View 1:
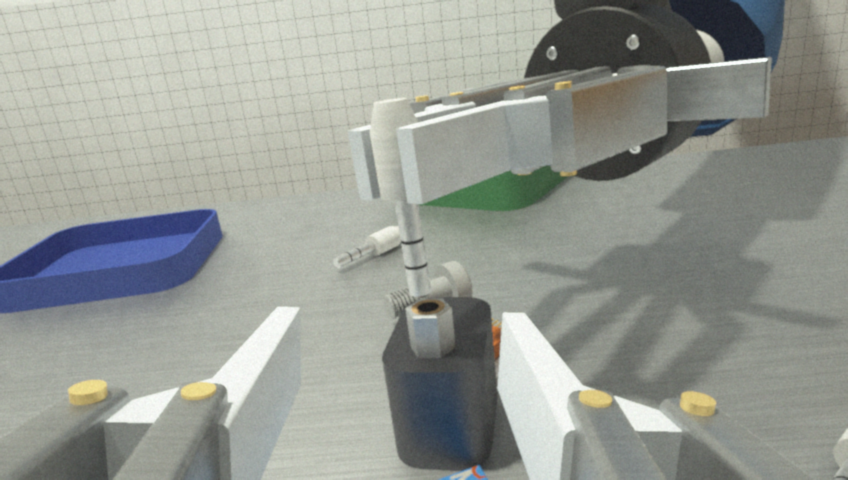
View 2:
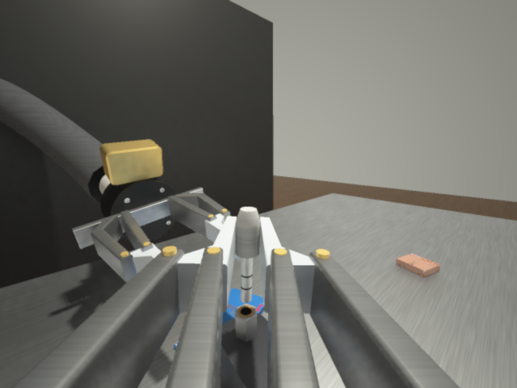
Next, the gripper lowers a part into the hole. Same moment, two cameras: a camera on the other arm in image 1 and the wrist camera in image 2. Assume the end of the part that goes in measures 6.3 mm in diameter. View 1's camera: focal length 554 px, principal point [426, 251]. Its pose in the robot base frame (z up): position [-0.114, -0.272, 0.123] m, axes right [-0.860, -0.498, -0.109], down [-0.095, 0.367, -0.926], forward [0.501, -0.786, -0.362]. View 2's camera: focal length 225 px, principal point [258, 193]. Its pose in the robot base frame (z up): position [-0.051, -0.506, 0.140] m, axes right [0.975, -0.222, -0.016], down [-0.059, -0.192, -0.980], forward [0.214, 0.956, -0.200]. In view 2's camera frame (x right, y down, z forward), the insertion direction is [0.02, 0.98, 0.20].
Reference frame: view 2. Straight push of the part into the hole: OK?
No. Swing the part's top 3° left, pivoting on its bottom. Shift the part 2.4 mm closer to the camera. Then slide it straight in.
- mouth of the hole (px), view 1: [428, 307]
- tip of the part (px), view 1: [420, 294]
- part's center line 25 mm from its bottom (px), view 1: [407, 211]
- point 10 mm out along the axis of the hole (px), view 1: [424, 276]
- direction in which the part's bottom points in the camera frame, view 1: [0.14, 0.94, 0.32]
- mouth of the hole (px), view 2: [246, 311]
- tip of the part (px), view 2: [245, 300]
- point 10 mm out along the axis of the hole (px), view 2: [245, 295]
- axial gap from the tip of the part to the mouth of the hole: 5.1 mm
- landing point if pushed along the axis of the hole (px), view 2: [246, 308]
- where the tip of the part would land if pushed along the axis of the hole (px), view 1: [422, 310]
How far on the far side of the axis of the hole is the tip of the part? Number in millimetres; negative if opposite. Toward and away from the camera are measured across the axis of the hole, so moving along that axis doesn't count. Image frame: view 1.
-1.7
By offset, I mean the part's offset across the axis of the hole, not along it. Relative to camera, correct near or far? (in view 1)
Far
